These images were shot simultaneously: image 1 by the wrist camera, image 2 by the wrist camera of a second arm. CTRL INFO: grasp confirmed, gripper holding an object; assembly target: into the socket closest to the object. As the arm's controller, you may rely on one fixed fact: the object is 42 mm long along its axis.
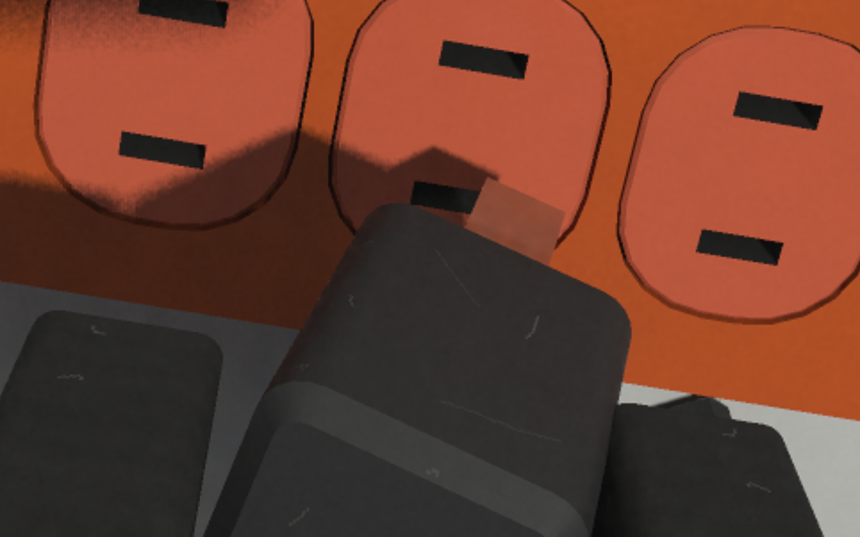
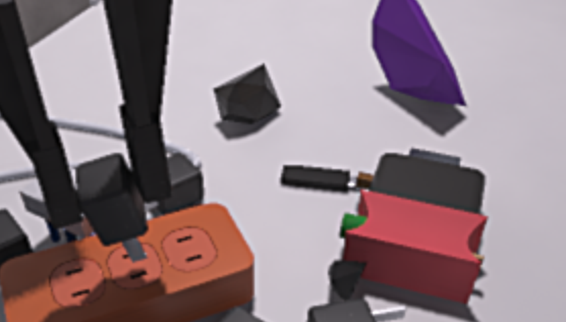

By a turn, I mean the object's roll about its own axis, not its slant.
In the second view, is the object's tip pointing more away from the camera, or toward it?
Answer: away
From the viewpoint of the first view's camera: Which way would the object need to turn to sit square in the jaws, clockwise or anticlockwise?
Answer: anticlockwise
